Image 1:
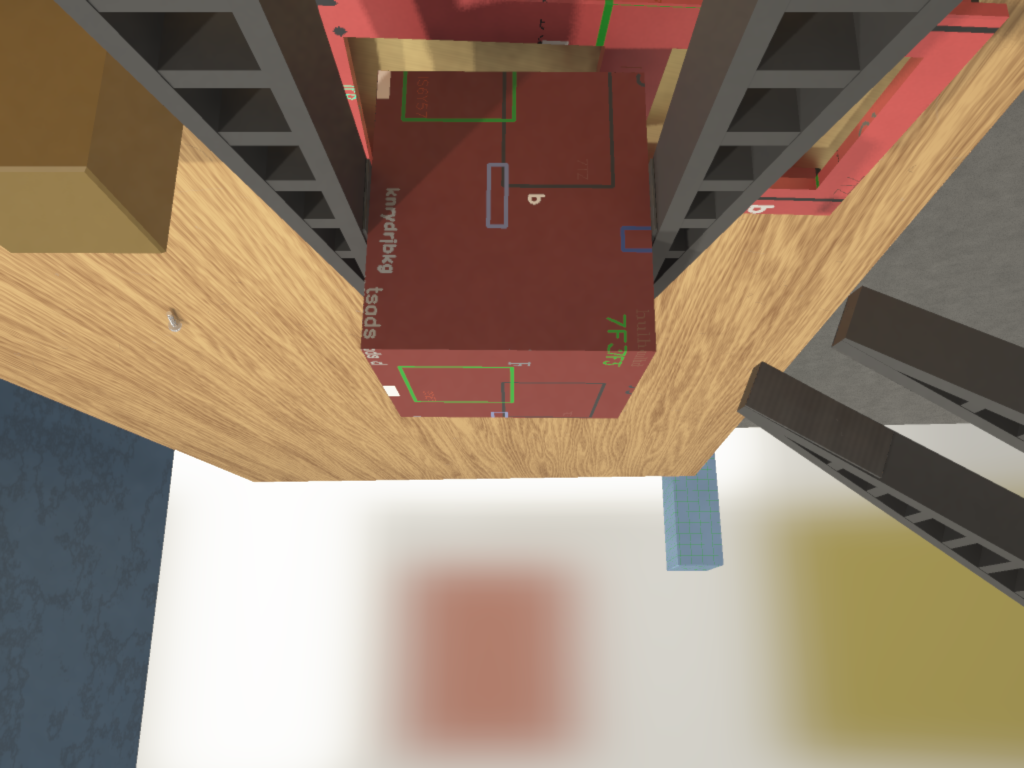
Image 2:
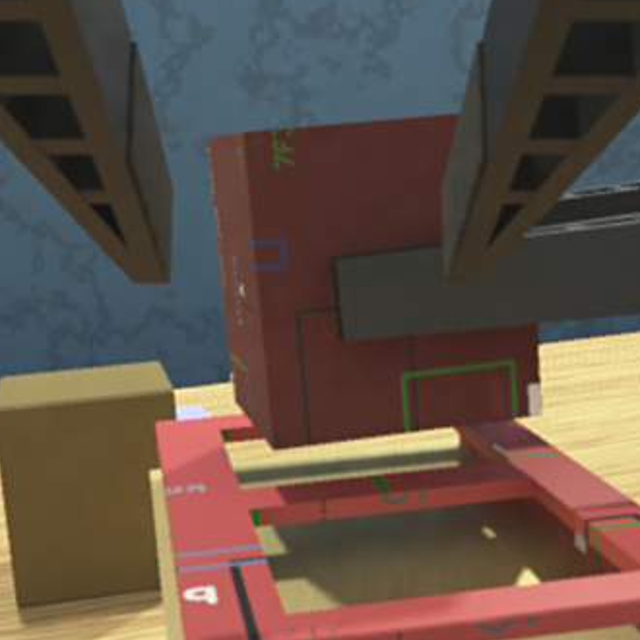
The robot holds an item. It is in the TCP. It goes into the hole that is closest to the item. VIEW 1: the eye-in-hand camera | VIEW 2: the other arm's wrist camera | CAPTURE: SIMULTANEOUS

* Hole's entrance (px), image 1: (474, 120)
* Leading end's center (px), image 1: (511, 146)
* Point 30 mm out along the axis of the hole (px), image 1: (472, 244)
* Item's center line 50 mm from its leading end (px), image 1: (509, 371)
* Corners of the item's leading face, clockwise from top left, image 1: (377, 70), (644, 72), (611, 203), (410, 201)
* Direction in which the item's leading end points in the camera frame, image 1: [0.01, -0.96, 0.27]
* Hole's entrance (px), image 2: (352, 443)
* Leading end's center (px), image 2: (376, 407)
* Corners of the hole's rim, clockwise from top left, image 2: (219, 429), (442, 406), (510, 459), (240, 489)
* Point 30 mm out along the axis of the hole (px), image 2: (342, 294)
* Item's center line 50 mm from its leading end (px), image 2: (355, 143)
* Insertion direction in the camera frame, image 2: [0.07, 0.98, 0.21]
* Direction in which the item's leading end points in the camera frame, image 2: [0.09, 0.98, 0.20]
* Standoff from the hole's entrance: 0.85 cm
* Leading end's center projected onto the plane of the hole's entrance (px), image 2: (378, 450)
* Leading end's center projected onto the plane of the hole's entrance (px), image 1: (511, 111)

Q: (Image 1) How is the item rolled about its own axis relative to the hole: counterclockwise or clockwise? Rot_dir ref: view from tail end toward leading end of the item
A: Counterclockwise

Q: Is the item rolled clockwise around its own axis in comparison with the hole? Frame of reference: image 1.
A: No

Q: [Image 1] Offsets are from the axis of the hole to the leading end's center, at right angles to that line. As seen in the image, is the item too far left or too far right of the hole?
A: Too far right

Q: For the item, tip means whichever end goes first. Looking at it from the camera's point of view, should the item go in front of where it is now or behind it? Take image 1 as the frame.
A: behind

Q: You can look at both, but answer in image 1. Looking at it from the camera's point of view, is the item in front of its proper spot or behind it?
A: front

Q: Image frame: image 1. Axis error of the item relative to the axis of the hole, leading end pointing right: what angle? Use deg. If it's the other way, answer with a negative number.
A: +1

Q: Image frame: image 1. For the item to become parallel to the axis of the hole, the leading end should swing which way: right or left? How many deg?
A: Left, 1°

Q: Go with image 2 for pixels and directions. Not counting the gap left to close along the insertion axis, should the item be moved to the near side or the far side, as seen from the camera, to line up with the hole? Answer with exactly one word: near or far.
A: far

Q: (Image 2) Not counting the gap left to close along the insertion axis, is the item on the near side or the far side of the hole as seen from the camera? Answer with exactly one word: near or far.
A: near
